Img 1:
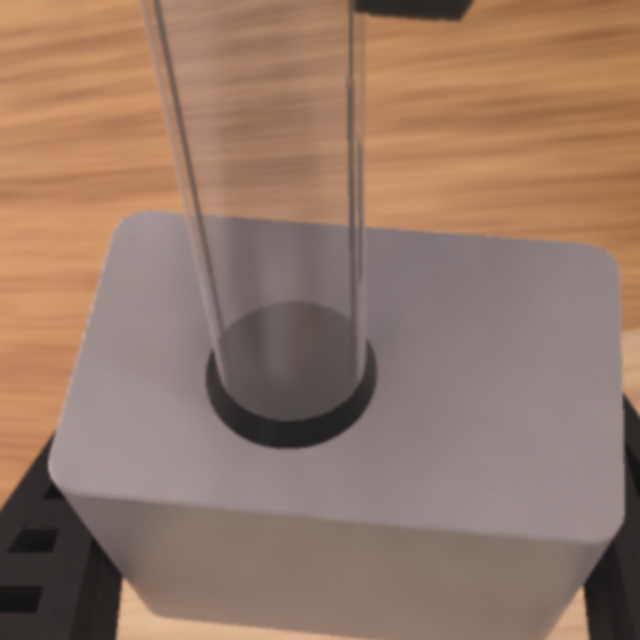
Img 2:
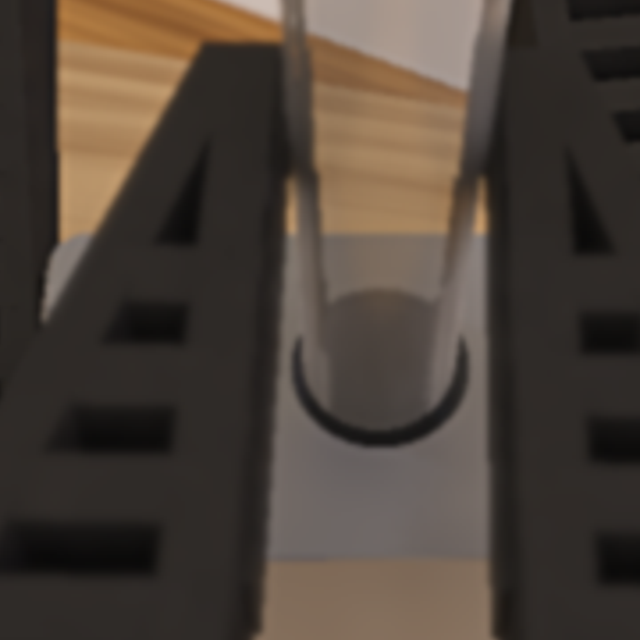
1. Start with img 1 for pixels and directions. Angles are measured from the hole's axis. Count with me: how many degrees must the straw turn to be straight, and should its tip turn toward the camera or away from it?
6 degrees, away from the camera.
